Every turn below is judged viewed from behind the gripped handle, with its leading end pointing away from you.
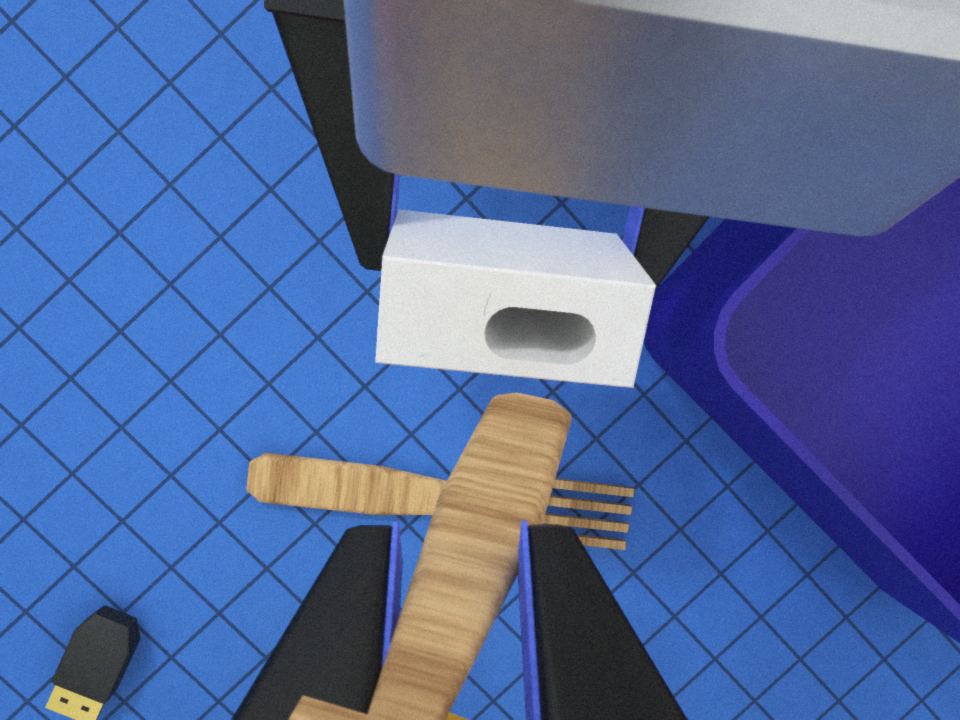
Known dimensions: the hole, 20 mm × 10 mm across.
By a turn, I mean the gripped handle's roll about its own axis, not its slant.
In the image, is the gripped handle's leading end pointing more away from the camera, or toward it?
Away

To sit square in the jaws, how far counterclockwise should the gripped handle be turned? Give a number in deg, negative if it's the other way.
+7
